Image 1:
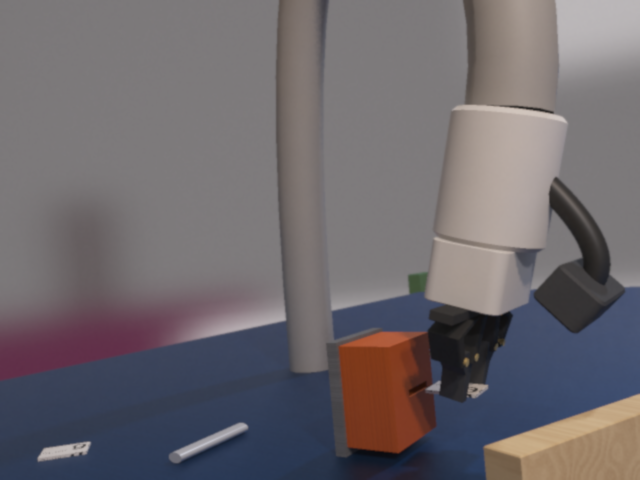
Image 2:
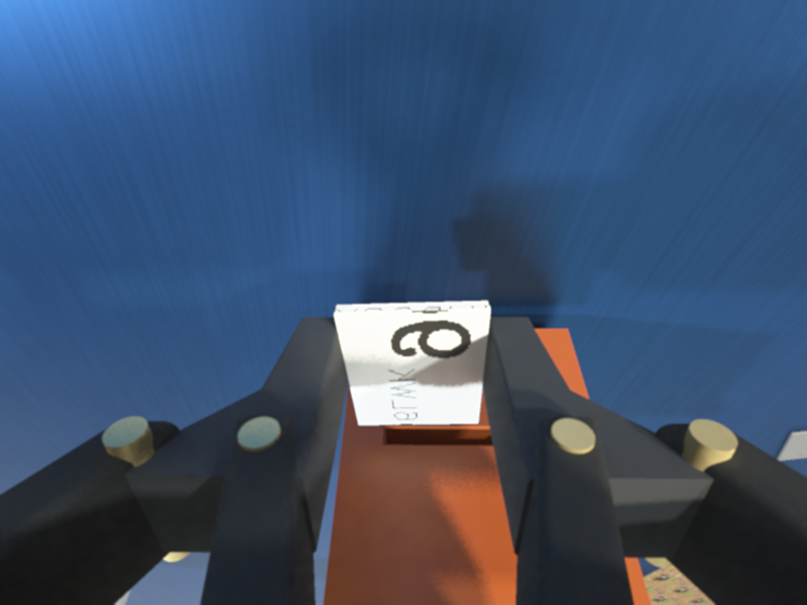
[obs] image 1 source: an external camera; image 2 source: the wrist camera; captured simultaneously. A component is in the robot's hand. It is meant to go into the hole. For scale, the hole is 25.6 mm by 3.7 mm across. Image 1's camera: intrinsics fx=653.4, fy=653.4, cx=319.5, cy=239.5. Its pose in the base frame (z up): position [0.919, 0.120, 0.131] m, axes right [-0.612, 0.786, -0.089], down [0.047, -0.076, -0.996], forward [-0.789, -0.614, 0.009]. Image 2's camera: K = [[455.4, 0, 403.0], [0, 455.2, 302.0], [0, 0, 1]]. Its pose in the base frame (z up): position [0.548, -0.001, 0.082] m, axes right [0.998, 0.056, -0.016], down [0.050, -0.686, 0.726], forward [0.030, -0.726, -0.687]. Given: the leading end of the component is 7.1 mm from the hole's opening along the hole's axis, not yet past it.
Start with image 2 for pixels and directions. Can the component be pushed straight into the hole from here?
No. Swing the component's tail end 2 degrees right and 3 degrees closer to the camera, pivoting on its leading end. Shift the component 6 mm right and 1 mm farther from the camera. Then slide it straight in.
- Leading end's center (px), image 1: (432, 386)
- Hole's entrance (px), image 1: (418, 388)
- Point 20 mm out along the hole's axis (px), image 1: (448, 390)
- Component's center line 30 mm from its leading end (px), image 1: (478, 391)
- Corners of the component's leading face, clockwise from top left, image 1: (424, 389), (439, 380), (439, 383), (425, 392)
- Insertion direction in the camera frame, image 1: [-0.83, 0.08, 0.55]
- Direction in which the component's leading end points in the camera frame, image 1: [-0.85, 0.03, 0.52]
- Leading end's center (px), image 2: (418, 420)
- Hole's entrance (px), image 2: (444, 435)
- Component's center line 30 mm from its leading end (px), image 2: (412, 316)
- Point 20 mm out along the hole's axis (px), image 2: (450, 383)
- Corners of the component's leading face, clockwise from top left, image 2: (359, 416), (477, 414), (478, 423), (358, 425)
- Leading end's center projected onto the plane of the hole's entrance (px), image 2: (417, 436)
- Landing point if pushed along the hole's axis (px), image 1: (422, 386)
